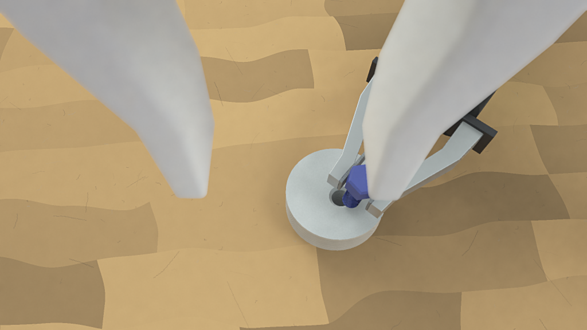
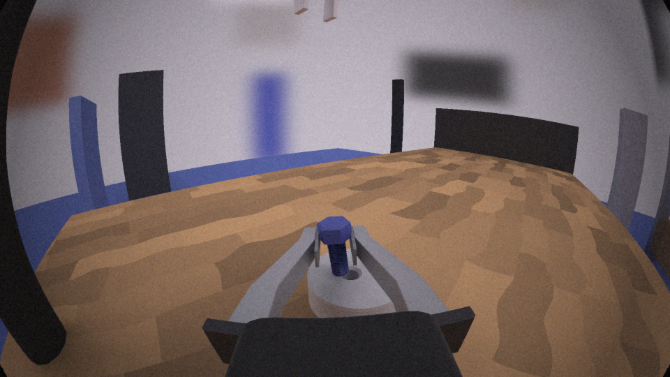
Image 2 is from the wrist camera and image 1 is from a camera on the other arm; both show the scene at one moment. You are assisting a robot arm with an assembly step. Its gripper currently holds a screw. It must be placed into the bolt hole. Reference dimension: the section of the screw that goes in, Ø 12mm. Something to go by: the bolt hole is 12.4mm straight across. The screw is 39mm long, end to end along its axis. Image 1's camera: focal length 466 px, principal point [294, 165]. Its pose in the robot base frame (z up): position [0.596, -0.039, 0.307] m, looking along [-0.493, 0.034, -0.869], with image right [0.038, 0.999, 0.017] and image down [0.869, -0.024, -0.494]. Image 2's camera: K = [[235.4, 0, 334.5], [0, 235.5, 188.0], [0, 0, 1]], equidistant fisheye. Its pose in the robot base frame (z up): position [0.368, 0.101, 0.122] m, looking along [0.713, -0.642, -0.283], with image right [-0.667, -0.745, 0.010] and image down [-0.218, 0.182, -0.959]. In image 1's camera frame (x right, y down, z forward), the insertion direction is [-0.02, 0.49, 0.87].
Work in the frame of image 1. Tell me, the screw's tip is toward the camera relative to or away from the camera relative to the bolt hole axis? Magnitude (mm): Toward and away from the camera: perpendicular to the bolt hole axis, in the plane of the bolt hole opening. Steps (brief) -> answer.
Image 1: tip at [350, 200], bolt hole at [340, 196]
Image 2: tip at [340, 271], bolt hole at [350, 272]
Let g be the gap along the axis, d the offset away from image 1's camera, and s the offset to the right in image 1
s ≈ 6.9 mm
In image 1 it looks -0.7 mm out along the axis: 0.45 g + 0.89 d - 0.02 s = -0.7
In image 2 it looks 0.2 mm out along the axis: 0.8 g - 0.53 d - 0.29 s = 0.2
Solving: g = 1.7 mm, d = -1.5 mm
So: 1.5 mm toward
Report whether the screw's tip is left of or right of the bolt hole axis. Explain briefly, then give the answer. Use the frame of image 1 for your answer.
Tip at [350, 200], bolt hole at [340, 196]
Gap along the axis ≈ 1.8 mm
Pushed straight in, it lands at [350, 201]
Its miss has a component of 10.3 px right
Scale that way ≈ 1.49 px/mm
Offset = 10.3 / 1.49 = 6.9 mm
So: right
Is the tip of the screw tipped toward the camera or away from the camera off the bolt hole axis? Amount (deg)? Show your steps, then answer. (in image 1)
Tip at [350, 200]
30 mm back along its center line: [362, 183]
If it were straight, that would be at [356, 179]
The difference has a component of 2.5 px toward the camera
At about 1.42 px/mm, that's 2.5 / 1.42 = 1.8 mm
Its top leans asin(1.8 / 30) = 3° that way, so its tip points away from the camera
So: 3° away
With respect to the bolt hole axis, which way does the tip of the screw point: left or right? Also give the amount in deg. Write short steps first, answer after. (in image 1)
Tip at [350, 200]
30 mm back along its center line: [362, 183]
If it were straight, that would be at [356, 179]
The difference has a component of 6.2 px right
At about 1.64 px/mm, that's 6.2 / 1.64 = 3.8 mm
Its top leans asin(3.8 / 30) = 7° that way, so its tip points left
So: 7° left
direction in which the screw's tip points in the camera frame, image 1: [-0.12, 0.41, 0.90]
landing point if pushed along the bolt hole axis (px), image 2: [340, 273]
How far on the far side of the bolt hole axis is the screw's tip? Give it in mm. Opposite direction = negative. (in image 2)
-1.8
